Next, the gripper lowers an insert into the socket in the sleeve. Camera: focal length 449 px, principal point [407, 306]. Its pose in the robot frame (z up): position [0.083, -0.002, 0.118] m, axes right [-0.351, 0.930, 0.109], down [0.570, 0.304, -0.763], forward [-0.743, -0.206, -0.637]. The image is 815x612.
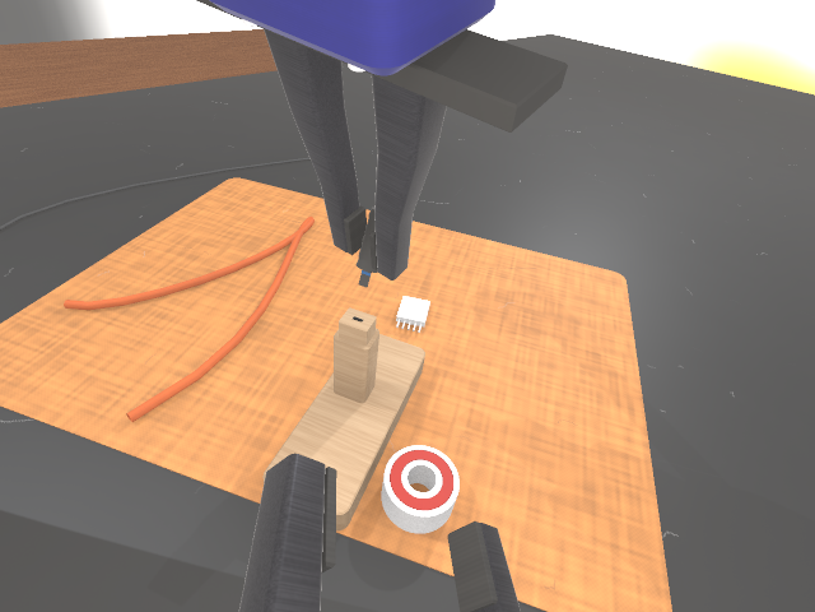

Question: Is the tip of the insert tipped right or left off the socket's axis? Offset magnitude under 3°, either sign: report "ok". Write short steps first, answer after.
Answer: Tip at [362, 285]
10 mm back along its center line: [369, 263]
If it were straight, that would be at [364, 265]
The difference has a component of 4.8 px right
At about 2.54 px/mm, that's 4.8 / 2.54 = 1.9 mm
Its upper end leans asin(1.9 / 10) = 11° that way, so its tip points left
Final answer: left
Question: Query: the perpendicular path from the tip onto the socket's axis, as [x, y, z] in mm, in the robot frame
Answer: [0.1, -1.4, 0.0]
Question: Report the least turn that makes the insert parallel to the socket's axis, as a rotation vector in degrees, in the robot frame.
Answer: [3, 21, 0]
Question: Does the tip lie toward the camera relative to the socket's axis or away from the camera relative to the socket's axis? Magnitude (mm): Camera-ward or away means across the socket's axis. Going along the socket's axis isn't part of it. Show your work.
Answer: Tip at [362, 285], socket at [357, 319]
Gap along the axis ≈ 18.7 mm
Pushed straight in, it lands at [360, 320]
Its miss has a component of 0.7 px toward the camera
Scale that way ≈ 1.55 px/mm
Offset = 0.7 / 1.55 = 0.5 mm
Final answer: toward, 0.5 mm
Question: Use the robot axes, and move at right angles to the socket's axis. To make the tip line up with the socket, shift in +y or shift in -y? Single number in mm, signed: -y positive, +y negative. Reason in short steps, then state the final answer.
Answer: Move right ≈ -1.3 mm, along [-0.40, 0.92, 0.00]
Move away from the camera ≈ 0.4 mm, along [-0.92, -0.40, 0.00]
y: -1.3 × 0.92 + 0.4 × -0.4 = -1.4 mm
Final answer: 1.4
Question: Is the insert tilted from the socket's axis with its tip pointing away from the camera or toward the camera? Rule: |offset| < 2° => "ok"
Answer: toward
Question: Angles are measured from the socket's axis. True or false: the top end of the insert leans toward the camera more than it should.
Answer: False
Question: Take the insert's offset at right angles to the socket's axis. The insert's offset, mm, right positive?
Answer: 1.3 mm
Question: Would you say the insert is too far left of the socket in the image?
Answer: No
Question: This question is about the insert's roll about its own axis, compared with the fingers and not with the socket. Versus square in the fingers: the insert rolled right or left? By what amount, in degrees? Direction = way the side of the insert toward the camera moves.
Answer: Unclear from this view: somewhere between 4° left and 47° right. A closer look or another angle would help.
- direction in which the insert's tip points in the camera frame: [-0.28, 0.90, 0.35]
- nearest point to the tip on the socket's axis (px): [359, 285]
